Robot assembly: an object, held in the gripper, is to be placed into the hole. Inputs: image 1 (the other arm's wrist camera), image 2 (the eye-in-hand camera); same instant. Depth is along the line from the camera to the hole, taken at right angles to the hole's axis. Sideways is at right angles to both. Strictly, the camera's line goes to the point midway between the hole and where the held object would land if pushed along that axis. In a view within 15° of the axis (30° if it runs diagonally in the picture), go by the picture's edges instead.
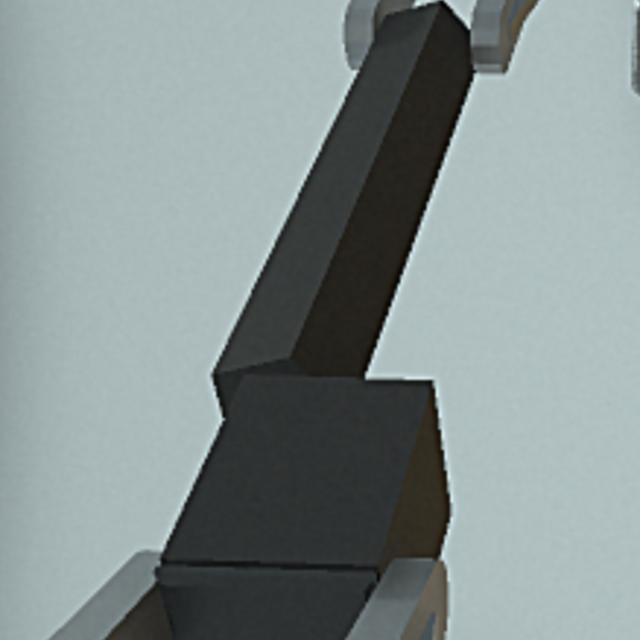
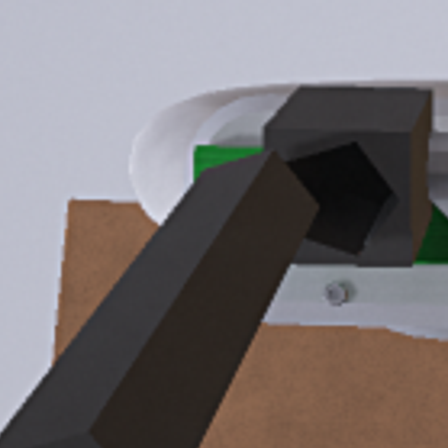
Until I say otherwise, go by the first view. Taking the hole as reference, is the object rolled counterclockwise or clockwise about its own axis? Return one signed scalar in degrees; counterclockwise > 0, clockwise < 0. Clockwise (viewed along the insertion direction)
0
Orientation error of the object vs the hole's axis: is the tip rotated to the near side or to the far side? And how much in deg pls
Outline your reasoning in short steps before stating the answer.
Tip at [279, 410]
50 mm back along its center line: [375, 179]
If it were straight, that would be at [371, 188]
The difference has a component of 10.0 px to the near side
At about 5.6 px/mm, that's 10.0 / 5.6 = 1.8 mm
Its rear end leans asin(1.8 / 50) = 2° that way, so its tip points to the far side
Answer: far side, 2 deg
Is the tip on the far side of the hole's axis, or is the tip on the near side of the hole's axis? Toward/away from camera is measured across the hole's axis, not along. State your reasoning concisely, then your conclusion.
The first view: tip at [279, 410], hole at [351, 445]
The second view: tip at [256, 205], hole at [337, 199]
Let g be the gap along the axis, d the offset away from the first view's camera, and s the offset to the right in the first view
s ≈ -9.3 mm
In the first view it looks 1.4 mm out along the axis: 0.7 g - 0.72 d - 0.03 s = 1.4
In the second view it looks -9.3 mm across the axis (right is positive): -0.81 d + 0.59 s = -9.3
Solving: g = 6.4 mm, d = 4.7 mm
Answer: far side
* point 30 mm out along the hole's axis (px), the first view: [404, 294]
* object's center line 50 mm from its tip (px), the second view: [172, 341]
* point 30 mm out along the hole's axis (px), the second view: [300, 262]
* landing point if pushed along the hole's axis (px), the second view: [266, 193]
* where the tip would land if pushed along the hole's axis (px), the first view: [263, 446]
